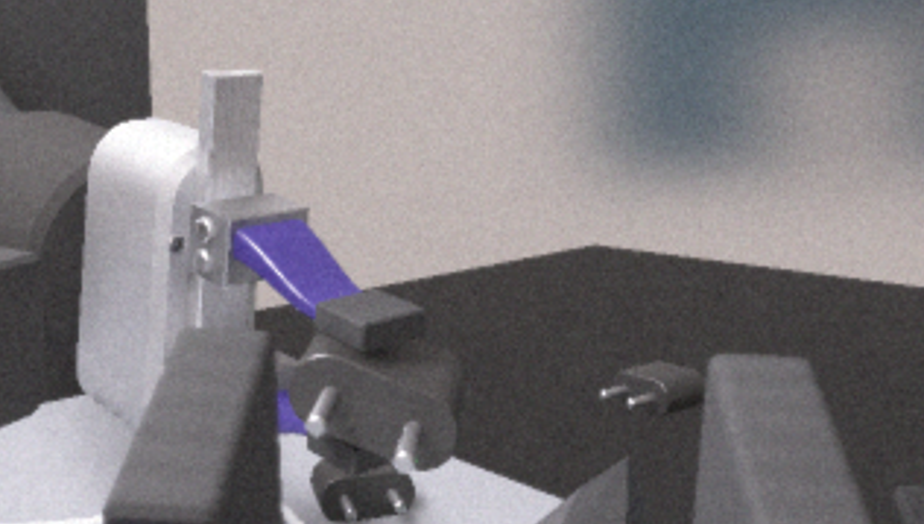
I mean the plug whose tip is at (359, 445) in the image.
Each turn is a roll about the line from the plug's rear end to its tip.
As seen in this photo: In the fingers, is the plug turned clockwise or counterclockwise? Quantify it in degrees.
15° clockwise
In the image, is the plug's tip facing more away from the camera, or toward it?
toward
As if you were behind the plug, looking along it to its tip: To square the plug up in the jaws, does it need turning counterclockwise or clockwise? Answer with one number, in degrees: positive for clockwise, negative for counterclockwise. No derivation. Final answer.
15
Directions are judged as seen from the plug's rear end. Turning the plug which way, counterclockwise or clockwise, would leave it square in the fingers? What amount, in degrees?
15° clockwise
